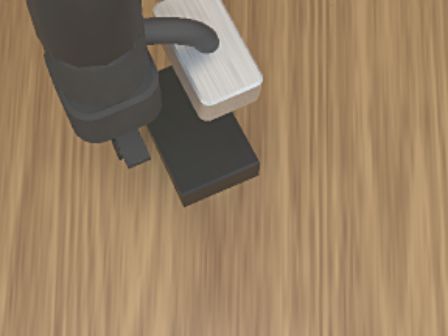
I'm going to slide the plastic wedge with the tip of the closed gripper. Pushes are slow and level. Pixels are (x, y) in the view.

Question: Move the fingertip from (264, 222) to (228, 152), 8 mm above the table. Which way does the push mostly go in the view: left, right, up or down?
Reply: up

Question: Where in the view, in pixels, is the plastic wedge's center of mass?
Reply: (199, 141)

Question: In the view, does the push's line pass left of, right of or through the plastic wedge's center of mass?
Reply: Right of it

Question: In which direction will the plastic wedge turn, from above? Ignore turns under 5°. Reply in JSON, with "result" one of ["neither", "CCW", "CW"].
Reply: {"result": "CCW"}
